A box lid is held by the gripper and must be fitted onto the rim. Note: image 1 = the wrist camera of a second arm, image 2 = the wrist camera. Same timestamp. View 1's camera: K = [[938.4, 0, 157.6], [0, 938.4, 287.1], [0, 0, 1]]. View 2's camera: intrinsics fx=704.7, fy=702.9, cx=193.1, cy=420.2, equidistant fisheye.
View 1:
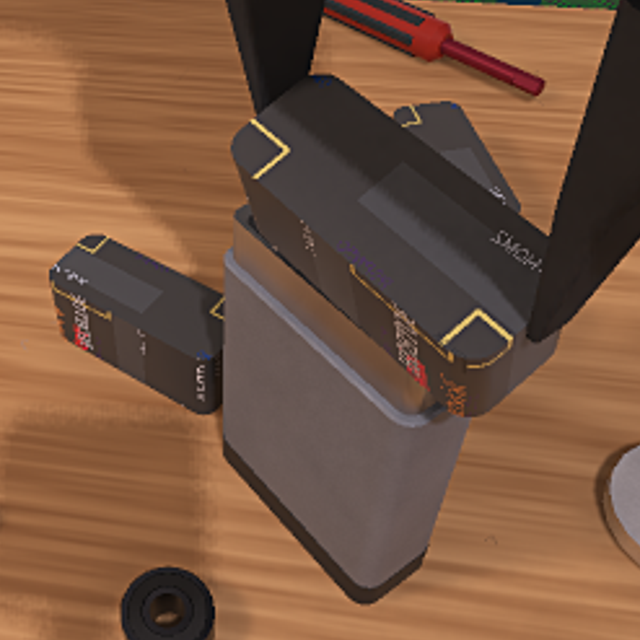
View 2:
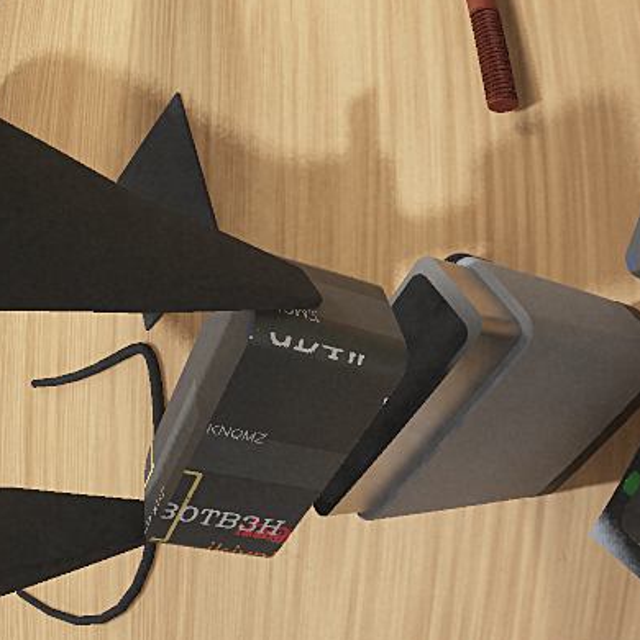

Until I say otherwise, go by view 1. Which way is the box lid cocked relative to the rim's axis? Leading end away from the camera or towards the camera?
Away
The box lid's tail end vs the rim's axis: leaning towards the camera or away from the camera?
Towards
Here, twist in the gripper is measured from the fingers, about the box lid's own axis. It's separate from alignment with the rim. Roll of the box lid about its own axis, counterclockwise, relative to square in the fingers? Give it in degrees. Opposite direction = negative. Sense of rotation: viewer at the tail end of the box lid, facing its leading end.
-1
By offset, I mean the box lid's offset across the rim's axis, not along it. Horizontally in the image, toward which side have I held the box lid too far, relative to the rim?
The right.
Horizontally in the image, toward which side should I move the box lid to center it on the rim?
The left.
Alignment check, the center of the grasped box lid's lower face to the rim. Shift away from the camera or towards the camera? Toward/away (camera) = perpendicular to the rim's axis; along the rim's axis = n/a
Away
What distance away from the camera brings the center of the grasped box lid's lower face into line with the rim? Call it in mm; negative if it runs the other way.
6
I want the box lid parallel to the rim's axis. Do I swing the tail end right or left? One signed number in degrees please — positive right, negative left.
8
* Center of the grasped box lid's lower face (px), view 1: (395,276)
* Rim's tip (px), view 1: (353,267)
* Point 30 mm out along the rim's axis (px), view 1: (371,143)
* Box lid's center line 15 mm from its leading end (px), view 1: (391,234)
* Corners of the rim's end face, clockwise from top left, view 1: (228,213), (299,175), (495,329), (419,381)
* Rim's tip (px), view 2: (371,395)
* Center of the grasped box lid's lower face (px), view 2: (320,432)
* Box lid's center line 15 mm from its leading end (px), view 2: (245,416)
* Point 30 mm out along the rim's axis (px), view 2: (237,391)
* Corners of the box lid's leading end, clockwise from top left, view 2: (377,274), (415,361), (267,567), (255,479)
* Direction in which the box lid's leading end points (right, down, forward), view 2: [0.95, 0.19, 0.26]
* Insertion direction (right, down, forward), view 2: [0.85, 0.00, 0.52]
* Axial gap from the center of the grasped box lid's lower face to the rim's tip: 6 mm
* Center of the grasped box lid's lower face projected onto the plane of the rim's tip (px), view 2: (344,432)
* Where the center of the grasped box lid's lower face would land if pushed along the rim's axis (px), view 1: (391,298)
